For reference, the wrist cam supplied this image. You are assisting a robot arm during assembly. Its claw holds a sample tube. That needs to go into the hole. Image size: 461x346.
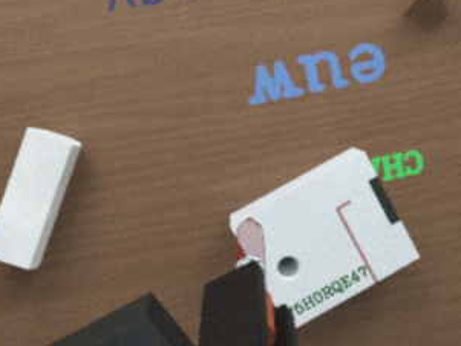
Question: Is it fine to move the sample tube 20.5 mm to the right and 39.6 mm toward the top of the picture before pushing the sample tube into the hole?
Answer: No. That move goes the wrong way. Tilt the sample tube's back end 18° toward the top of the picture, pivoting on its tip. Shift the sample tube 20.5 mm to the right and 39.6 mm toward the bottom of the picture. Then guide it straight in.
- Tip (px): [249, 220]
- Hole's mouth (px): [288, 267]
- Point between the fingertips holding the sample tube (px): [249, 299]
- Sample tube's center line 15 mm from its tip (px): [250, 245]
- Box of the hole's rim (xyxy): [277, 257, 298, 278]
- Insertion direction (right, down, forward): [-0.10, -0.07, 0.99]
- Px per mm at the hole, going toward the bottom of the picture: 2.1
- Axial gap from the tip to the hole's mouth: 80.6 mm
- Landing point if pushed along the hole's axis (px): [244, 185]
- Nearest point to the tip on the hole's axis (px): [311, 335]
